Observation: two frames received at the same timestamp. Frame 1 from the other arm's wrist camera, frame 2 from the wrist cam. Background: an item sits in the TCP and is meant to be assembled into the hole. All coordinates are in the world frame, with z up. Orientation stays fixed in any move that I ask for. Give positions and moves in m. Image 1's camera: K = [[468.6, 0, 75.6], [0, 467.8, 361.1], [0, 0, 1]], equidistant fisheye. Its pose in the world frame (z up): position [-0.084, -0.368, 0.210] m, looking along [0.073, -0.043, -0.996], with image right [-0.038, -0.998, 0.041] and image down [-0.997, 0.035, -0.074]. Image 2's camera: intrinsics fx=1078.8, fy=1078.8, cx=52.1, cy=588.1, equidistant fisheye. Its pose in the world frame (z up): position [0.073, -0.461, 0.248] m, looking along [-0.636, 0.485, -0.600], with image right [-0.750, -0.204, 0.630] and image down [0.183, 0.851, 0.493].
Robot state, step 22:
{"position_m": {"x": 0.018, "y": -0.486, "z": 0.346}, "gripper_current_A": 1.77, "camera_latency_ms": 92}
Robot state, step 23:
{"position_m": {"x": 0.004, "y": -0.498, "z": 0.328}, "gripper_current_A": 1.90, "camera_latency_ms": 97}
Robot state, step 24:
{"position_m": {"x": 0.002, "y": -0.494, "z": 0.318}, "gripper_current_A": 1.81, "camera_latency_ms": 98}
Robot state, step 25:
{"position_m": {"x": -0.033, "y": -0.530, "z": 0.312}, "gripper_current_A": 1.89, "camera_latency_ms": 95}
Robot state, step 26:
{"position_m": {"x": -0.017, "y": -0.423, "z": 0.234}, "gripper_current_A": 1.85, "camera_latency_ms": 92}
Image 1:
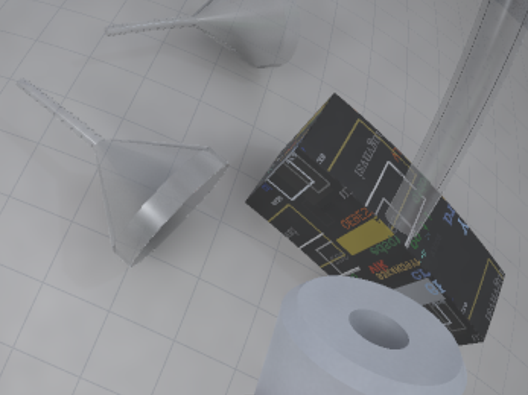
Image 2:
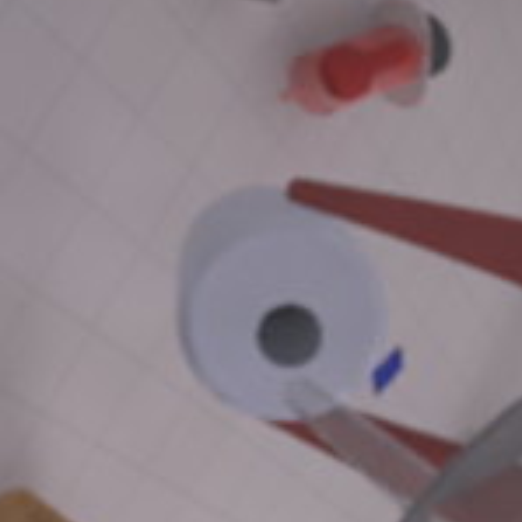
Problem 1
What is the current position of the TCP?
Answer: {"x": -0.017, "y": -0.423, "z": 0.234}

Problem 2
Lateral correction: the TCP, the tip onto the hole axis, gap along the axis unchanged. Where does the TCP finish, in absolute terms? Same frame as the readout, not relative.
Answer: {"x": -0.016, "y": -0.427, "z": 0.233}

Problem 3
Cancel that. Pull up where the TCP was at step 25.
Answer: {"x": -0.033, "y": -0.530, "z": 0.312}
